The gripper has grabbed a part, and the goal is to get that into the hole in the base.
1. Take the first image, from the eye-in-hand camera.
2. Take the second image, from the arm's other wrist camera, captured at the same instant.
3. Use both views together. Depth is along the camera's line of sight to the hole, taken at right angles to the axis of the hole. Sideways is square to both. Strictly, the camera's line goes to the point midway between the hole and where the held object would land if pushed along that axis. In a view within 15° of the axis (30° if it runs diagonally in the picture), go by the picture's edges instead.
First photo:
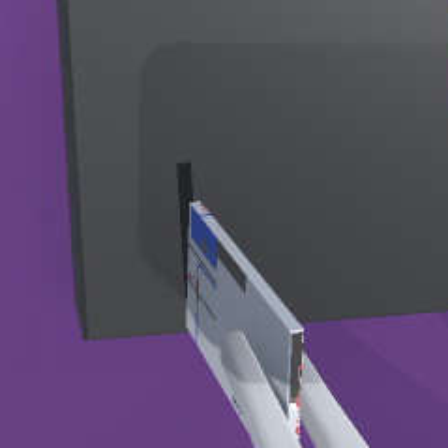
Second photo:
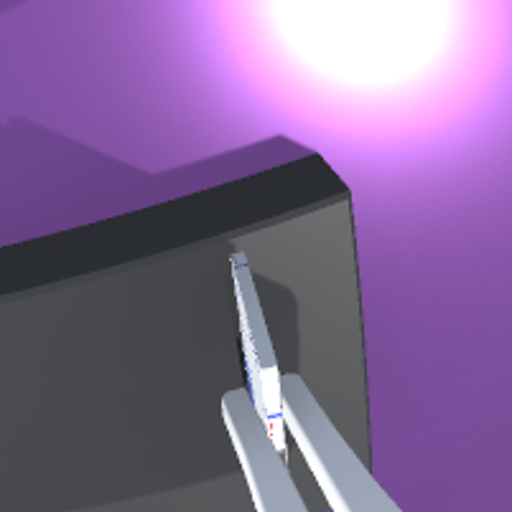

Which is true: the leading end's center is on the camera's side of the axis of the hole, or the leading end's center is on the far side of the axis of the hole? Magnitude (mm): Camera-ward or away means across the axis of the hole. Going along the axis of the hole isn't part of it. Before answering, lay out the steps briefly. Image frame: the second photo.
The second photo: leading end at (246, 318), hole at (242, 330)
The first photo: leading end at (192, 263), hole at (188, 229)
Let g be the gap along the axis, d the offset away from the second photo's camera, and s the offset to the right in the second photo
s ≈ 1.3 mm
In the second photo it looks -1.5 mm out along the axis: 0.67 g + 0.74 d = -1.5
In the first photo it looks 5.0 mm out along the axis: 0.48 g - 0.85 d - 0.23 s = 5.0
Solving: g = 2.9 mm, d = -4.6 mm
=> 4.6 mm to the camera's side

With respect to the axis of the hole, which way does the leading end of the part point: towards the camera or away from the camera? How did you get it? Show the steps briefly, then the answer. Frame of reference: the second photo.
If it were straight, the part would be seen about 41° from end-on
It's seen about 32° from end-on
Its tail end leans 41 - 32 = 9° towards the camera, so its leading end points away from the camera
=> away

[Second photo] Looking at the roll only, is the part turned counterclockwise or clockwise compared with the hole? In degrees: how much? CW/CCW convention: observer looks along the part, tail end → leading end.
2 degrees clockwise
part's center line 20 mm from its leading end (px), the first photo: (249, 346)
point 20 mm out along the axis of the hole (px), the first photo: (223, 288)
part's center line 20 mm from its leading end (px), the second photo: (264, 389)
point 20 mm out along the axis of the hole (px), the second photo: (282, 408)
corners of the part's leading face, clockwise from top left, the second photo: (230, 254), (243, 251), (260, 376), (247, 379)
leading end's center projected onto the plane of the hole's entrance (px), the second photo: (240, 307)
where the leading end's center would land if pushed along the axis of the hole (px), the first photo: (188, 255)
